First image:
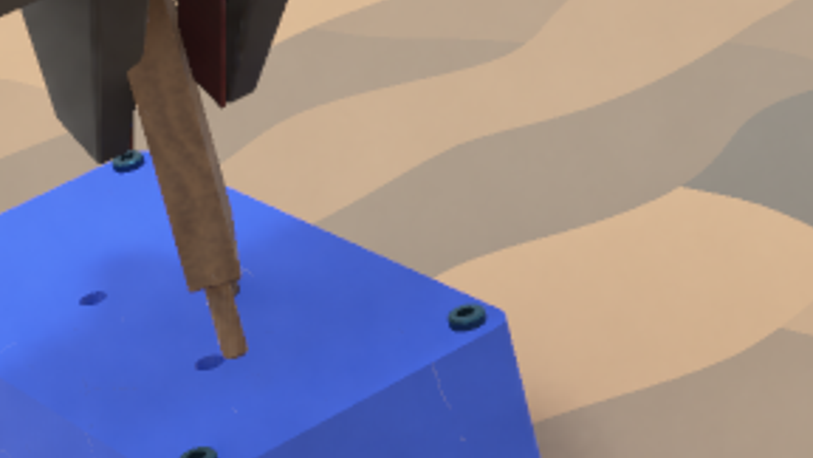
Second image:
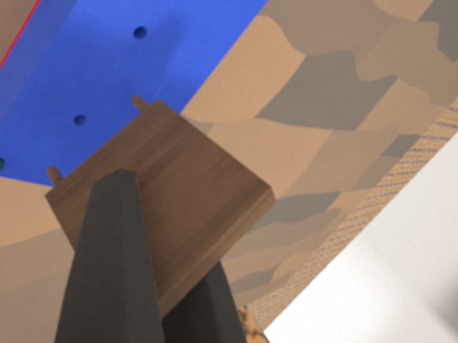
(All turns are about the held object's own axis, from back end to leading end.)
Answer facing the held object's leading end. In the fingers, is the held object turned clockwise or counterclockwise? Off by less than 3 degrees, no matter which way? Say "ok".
Counterclockwise
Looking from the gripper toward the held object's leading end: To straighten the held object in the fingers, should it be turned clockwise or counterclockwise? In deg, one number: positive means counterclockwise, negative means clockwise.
+26
